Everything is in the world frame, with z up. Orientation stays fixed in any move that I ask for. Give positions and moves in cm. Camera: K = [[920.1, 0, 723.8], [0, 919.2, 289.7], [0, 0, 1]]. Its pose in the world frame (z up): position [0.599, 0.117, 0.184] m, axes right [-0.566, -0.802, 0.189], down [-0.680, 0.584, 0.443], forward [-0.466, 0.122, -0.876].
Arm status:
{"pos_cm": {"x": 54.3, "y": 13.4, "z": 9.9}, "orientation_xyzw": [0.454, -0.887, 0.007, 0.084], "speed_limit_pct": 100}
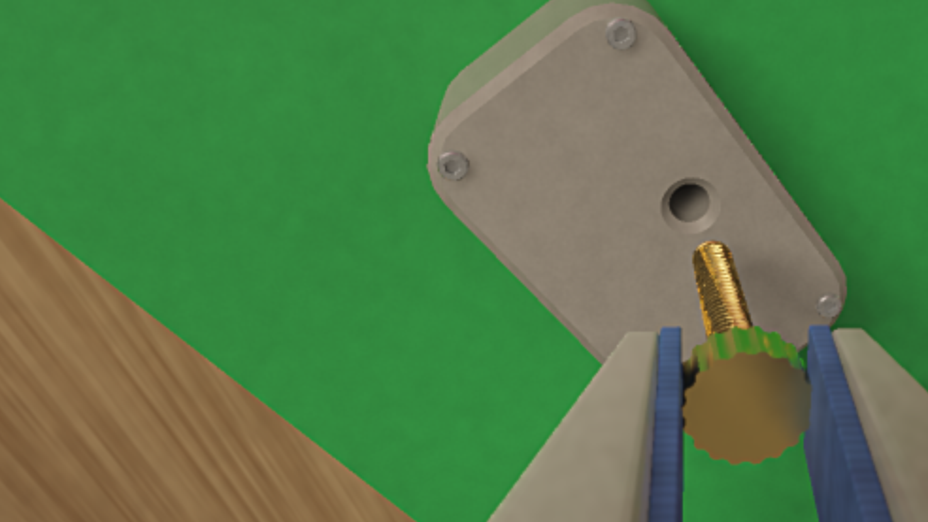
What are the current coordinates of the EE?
{"x": 54.3, "y": 13.4, "z": 9.9}

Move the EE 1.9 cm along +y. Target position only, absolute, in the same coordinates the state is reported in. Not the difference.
{"x": 54.3, "y": 15.3, "z": 9.9}

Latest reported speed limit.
100%
